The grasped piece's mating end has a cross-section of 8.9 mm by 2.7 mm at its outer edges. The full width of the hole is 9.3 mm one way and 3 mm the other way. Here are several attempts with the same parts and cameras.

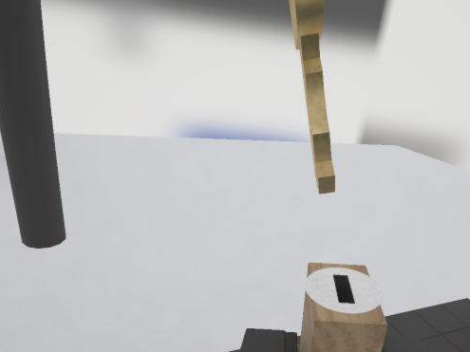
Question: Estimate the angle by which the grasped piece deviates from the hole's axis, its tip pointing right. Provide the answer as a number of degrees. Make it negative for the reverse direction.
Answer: 14
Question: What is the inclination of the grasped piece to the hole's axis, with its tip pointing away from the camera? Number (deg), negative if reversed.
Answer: -11
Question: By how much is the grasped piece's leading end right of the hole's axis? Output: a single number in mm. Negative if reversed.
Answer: -5.3

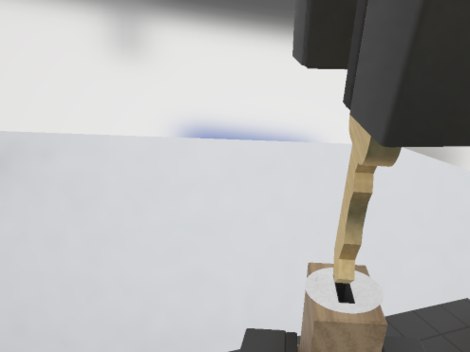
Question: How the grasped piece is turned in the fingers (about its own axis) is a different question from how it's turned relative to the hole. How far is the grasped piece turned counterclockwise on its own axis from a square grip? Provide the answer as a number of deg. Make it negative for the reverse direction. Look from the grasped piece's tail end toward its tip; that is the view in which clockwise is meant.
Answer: -11
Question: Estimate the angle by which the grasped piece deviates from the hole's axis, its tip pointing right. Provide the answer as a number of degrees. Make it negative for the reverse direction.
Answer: -2
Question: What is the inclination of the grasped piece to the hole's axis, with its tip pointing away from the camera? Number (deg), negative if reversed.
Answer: 7
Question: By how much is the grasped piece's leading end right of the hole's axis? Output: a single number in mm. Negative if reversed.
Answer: -0.6

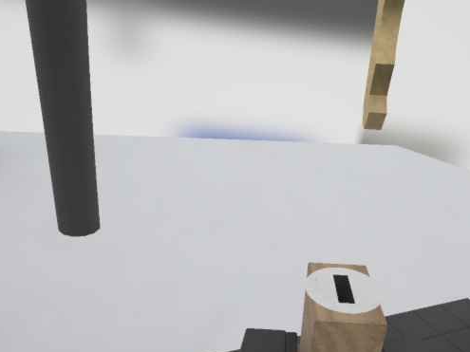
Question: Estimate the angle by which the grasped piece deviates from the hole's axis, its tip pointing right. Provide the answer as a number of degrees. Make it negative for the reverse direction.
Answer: 0
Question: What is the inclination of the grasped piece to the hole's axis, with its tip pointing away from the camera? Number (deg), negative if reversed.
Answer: 1
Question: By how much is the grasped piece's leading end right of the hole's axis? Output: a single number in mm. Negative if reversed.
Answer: 0.5

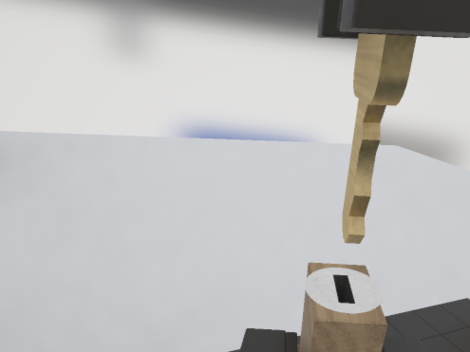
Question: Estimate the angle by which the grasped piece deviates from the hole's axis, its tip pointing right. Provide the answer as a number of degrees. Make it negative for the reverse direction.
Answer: 0
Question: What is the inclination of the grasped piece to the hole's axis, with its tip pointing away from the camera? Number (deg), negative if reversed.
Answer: 0
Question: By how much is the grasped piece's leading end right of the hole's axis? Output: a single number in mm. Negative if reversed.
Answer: 0.0

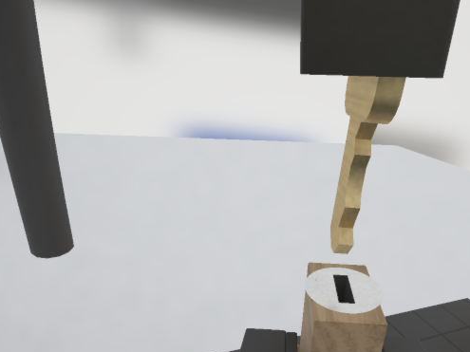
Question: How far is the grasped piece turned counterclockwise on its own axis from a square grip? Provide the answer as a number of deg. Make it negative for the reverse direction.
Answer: 17
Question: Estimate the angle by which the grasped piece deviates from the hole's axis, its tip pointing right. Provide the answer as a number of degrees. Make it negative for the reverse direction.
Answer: -3
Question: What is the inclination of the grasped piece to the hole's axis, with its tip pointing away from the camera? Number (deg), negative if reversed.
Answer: -4
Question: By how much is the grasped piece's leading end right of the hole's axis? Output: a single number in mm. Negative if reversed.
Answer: -1.9

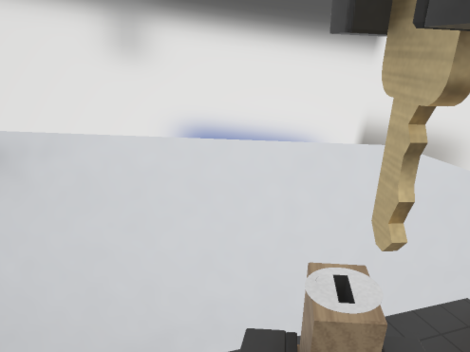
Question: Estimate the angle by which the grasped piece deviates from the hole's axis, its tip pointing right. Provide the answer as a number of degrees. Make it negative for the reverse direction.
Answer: 0
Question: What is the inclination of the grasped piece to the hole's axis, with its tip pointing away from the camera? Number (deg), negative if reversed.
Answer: 0
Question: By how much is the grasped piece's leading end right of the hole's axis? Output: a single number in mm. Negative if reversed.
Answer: 6.1

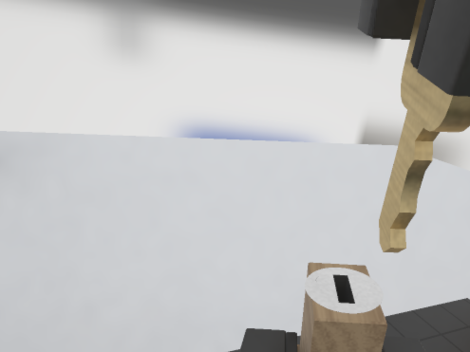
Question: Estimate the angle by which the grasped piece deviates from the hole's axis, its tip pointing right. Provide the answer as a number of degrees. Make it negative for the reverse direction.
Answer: -3
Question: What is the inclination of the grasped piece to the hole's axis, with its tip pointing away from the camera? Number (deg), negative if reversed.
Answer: 9
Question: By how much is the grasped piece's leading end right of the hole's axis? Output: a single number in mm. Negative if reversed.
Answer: 6.7

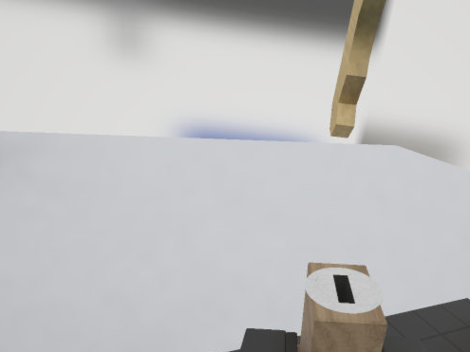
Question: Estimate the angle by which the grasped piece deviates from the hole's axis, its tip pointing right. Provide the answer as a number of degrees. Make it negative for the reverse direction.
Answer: -7
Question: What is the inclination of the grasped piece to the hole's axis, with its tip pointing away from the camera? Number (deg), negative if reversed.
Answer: 12
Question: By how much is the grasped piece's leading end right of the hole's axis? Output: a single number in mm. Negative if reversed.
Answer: -4.5
